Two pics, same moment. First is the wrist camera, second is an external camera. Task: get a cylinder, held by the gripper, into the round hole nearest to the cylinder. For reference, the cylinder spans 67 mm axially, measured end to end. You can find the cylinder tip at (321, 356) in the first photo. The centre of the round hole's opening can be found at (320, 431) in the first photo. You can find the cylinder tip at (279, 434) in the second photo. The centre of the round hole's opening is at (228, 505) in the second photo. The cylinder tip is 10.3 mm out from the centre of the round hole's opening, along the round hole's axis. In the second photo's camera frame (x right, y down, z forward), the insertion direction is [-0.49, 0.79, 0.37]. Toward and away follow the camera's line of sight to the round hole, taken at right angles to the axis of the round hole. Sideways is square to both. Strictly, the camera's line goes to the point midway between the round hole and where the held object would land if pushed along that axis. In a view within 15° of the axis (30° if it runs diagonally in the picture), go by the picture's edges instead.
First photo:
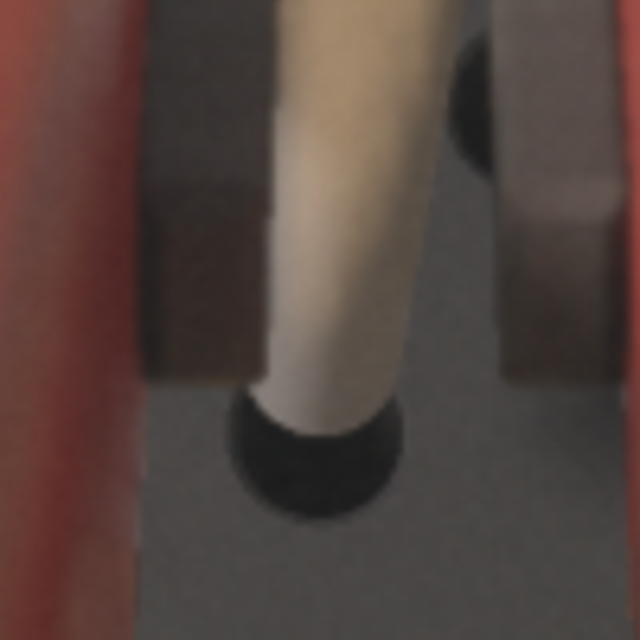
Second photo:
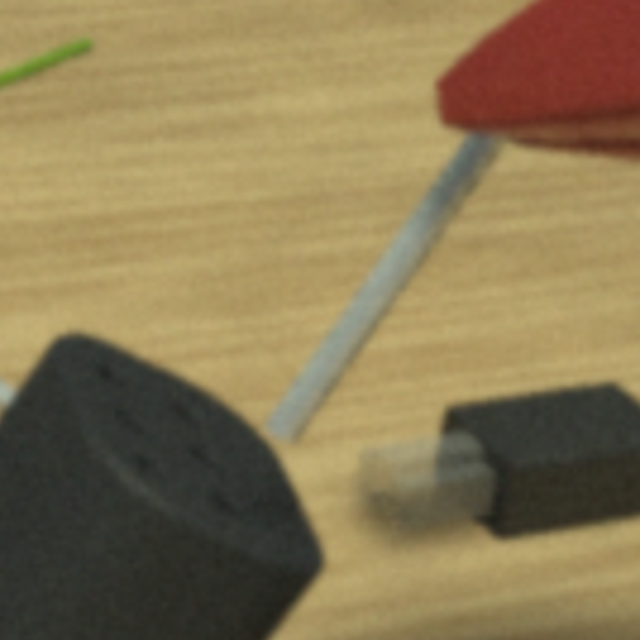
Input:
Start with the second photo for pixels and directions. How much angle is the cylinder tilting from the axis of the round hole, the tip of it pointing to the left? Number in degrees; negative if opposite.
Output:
-1.2
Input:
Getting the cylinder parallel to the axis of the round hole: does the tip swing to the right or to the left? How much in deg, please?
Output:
Left, 1.2°
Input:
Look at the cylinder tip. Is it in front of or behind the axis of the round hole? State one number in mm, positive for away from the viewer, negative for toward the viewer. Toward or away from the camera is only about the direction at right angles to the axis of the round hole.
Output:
0
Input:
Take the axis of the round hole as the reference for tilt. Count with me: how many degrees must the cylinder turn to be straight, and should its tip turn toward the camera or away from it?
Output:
2.4 degrees, away from the camera.
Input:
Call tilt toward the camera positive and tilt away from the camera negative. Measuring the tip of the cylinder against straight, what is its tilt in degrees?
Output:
+2.4°
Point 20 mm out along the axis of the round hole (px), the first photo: (319, 294)
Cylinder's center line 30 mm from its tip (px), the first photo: (360, 57)
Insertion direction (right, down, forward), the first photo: [-0.01, 0.37, 0.93]
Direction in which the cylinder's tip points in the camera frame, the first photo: [-0.04, 0.41, 0.91]
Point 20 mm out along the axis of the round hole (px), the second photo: (329, 368)
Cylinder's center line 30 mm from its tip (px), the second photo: (431, 218)
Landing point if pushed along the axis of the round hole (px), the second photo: (228, 504)
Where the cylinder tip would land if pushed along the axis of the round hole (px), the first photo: (322, 424)
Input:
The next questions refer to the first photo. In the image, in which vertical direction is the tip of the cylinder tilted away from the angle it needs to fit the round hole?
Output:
Down
